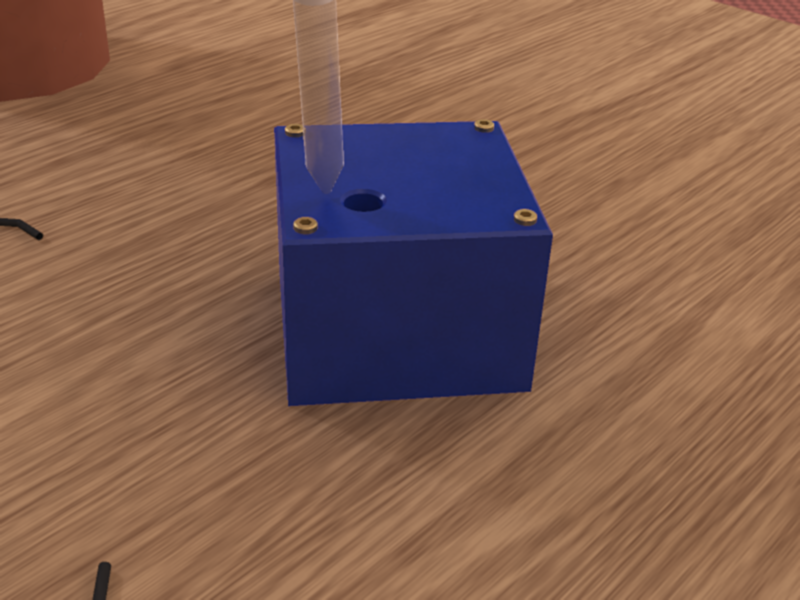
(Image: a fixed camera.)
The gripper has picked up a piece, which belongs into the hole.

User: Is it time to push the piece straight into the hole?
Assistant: Not yet. Tilt the piece's top 2° right and 9° to the far side, pivoting on its tip. Move the piece 0.9 cm right and 0.2 cm to the near side. Then slide it straight in.
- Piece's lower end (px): [326, 191]
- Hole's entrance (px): [363, 200]
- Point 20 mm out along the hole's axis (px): [364, 123]
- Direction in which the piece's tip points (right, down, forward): [0.00, 0.73, 0.69]
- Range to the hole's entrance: 24.8 cm
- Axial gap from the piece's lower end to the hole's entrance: 0.1 cm
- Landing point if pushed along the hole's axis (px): [326, 196]
